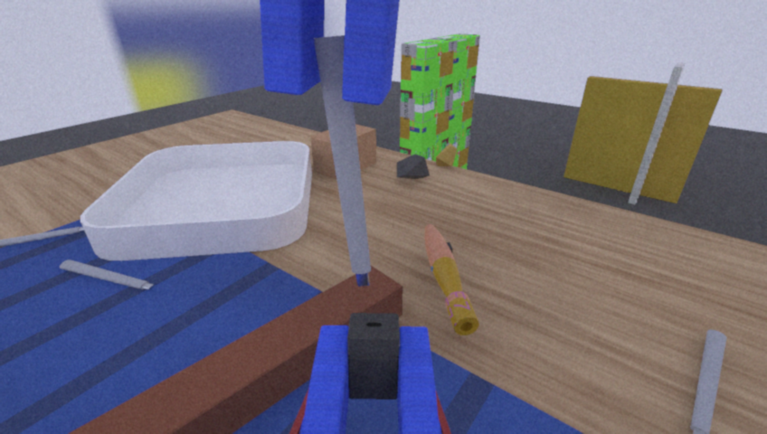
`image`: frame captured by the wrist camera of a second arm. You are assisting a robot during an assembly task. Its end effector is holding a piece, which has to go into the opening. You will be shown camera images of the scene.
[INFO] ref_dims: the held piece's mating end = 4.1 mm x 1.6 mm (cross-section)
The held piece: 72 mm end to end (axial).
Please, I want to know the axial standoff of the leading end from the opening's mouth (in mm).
7.8
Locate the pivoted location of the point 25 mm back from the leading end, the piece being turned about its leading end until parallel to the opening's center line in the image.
(363, 211)
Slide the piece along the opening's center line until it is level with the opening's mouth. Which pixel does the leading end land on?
(363, 305)
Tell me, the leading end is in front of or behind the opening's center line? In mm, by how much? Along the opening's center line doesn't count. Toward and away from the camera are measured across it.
10.2 mm behind
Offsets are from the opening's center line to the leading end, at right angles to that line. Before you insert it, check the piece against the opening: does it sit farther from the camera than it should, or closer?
Farther
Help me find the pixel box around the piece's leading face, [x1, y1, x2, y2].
[357, 283, 369, 286]
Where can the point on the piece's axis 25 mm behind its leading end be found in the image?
(353, 214)
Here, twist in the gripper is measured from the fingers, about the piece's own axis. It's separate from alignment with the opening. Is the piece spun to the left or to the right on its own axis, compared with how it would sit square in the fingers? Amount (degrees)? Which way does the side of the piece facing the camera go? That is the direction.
Unclear from this view: probably between 0 degrees and 28 degrees right. I'd look again from closer, or from another side.
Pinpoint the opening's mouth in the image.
(374, 324)
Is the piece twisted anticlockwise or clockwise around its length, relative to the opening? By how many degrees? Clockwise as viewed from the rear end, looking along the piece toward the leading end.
Hard to tell from this view: probably between 25 degrees clockwise and 4 degrees anticlockwise. A closer look or another angle would help.
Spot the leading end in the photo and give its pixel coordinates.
(363, 284)
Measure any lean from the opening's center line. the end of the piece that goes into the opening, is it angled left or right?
right
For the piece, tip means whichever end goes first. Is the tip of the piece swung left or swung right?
It's swung right.
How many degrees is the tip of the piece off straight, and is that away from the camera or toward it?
4°, away from the camera
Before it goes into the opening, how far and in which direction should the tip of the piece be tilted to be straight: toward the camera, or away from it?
4° toward the camera
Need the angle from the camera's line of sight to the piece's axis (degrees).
55
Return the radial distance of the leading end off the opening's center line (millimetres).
10.7
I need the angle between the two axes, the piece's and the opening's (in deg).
8
